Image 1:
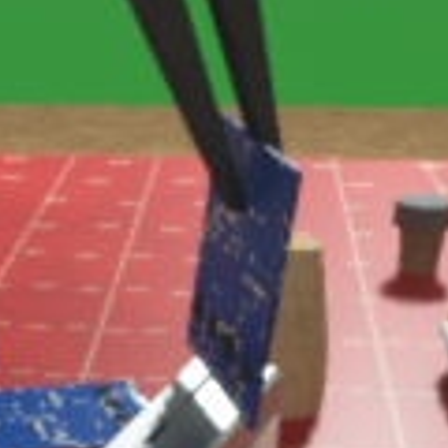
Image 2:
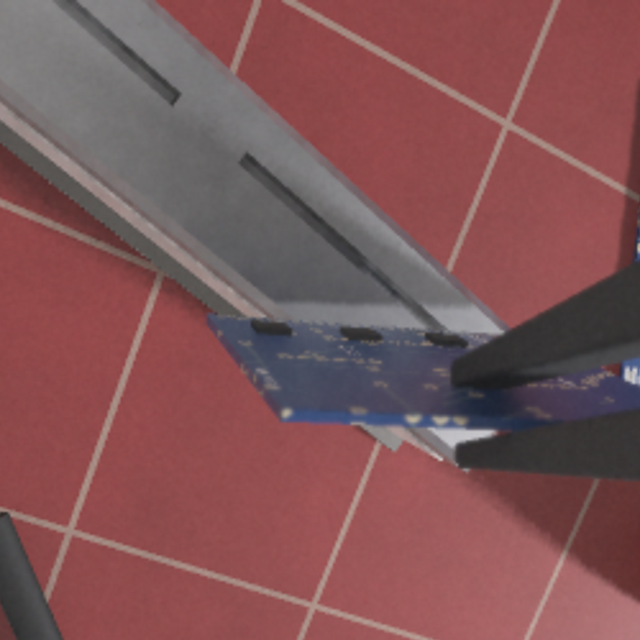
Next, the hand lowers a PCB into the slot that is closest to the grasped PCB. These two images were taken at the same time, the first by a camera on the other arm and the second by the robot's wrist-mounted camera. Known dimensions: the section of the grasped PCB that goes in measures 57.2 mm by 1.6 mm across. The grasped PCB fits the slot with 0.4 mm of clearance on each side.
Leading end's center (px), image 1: [217, 384]
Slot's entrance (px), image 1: [184, 402]
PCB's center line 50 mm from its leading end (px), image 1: [248, 195]
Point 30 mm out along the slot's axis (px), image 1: [191, 293]
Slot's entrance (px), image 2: [378, 277]
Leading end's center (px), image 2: [378, 330]
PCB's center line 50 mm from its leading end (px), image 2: [479, 399]
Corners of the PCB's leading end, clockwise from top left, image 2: [211, 313], [531, 336], [530, 345], [211, 323]
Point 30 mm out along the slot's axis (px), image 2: [443, 292]
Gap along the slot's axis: 5.1 mm
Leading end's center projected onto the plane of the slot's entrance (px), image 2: [369, 327]
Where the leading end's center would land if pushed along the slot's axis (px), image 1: [216, 402]
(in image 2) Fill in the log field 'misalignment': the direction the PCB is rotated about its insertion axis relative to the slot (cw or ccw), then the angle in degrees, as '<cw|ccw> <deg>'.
ccw 34
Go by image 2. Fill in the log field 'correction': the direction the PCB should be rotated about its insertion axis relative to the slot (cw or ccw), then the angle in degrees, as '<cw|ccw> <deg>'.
cw 34
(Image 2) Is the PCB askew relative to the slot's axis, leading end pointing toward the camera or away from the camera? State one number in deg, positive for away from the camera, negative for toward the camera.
2
